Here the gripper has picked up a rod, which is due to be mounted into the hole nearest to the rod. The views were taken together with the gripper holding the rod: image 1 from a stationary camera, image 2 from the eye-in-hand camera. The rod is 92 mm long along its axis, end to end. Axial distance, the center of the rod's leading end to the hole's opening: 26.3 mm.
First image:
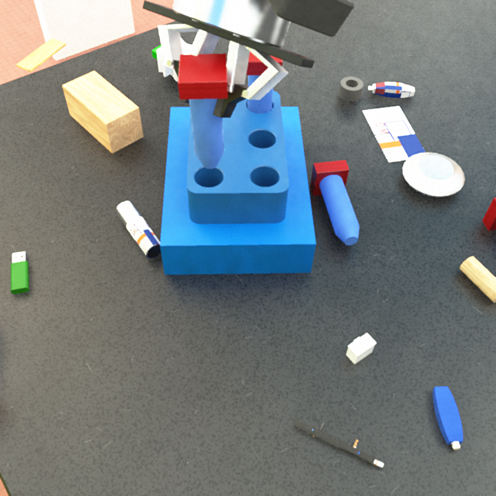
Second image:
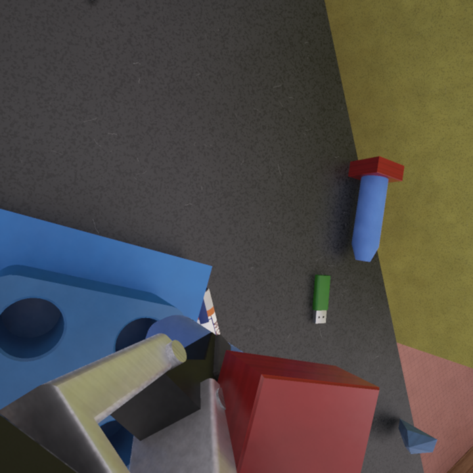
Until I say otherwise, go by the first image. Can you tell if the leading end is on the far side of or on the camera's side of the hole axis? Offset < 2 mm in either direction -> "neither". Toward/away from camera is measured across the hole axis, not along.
Camera's side
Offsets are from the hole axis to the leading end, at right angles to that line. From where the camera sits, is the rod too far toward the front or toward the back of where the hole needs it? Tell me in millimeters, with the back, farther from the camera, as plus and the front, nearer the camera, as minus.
-11.7 mm
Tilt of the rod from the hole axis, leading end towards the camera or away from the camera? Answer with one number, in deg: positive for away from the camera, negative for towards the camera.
-1
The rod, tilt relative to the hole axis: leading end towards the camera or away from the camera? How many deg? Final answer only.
Towards, 1°
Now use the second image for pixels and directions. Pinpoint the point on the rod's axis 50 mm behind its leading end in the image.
(215, 382)
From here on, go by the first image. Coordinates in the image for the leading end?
(210, 163)
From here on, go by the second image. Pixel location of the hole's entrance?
(143, 344)
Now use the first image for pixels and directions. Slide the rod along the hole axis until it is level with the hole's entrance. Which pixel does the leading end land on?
(211, 185)
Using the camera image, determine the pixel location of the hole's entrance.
(208, 176)
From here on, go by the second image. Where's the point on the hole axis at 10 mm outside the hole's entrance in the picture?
(148, 351)
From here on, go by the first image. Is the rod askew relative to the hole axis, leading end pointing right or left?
Right
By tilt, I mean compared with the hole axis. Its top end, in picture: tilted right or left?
left
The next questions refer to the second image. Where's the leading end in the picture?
(162, 335)
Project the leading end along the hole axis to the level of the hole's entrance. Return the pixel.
(145, 320)
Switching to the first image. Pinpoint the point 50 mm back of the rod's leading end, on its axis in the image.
(206, 115)
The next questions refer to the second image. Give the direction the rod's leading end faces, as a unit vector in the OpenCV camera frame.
[-0.50, -0.05, 0.87]
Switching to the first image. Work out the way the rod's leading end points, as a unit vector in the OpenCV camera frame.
[0.01, 0.62, 0.78]
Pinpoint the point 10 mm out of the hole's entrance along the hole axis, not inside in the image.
(208, 167)
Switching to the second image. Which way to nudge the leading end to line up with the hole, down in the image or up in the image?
Down
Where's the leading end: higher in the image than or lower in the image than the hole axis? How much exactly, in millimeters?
Higher, 11.8 mm
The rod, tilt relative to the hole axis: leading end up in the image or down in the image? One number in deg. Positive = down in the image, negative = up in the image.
-1
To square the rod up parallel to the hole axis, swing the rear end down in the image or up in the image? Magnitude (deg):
Up, 1°
